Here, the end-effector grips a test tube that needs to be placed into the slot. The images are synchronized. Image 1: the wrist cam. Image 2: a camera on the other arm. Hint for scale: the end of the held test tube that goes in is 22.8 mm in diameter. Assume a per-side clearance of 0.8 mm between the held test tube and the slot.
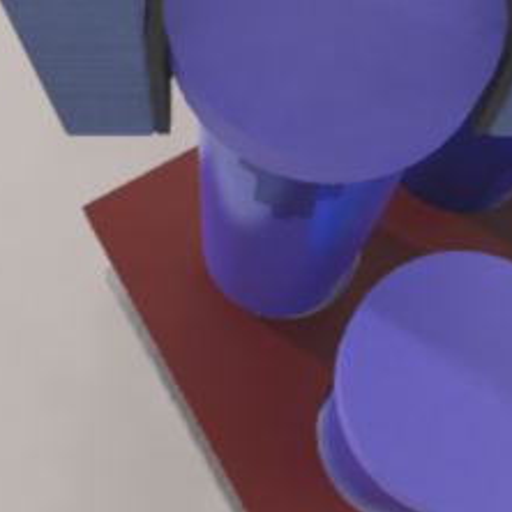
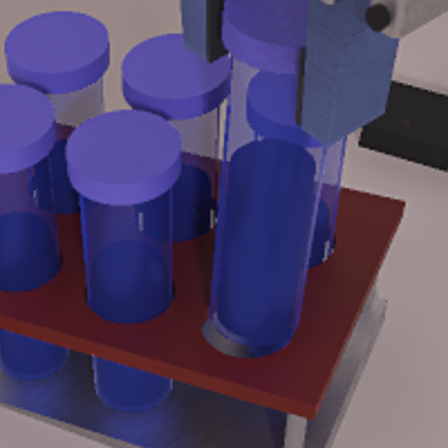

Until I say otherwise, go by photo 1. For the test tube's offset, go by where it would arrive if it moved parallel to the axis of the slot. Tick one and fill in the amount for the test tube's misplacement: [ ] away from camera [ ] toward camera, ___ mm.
Toward camera, 1.2 mm
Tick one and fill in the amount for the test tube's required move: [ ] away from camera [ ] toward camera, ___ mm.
Away from camera, 1.2 mm
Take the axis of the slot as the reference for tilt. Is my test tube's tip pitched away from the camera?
Yes.
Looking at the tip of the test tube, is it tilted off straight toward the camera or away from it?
Away
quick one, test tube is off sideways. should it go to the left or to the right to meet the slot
to the right
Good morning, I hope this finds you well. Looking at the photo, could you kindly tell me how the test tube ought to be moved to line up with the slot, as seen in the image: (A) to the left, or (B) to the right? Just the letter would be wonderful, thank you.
B
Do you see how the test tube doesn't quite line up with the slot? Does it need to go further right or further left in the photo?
It needs to go further right.
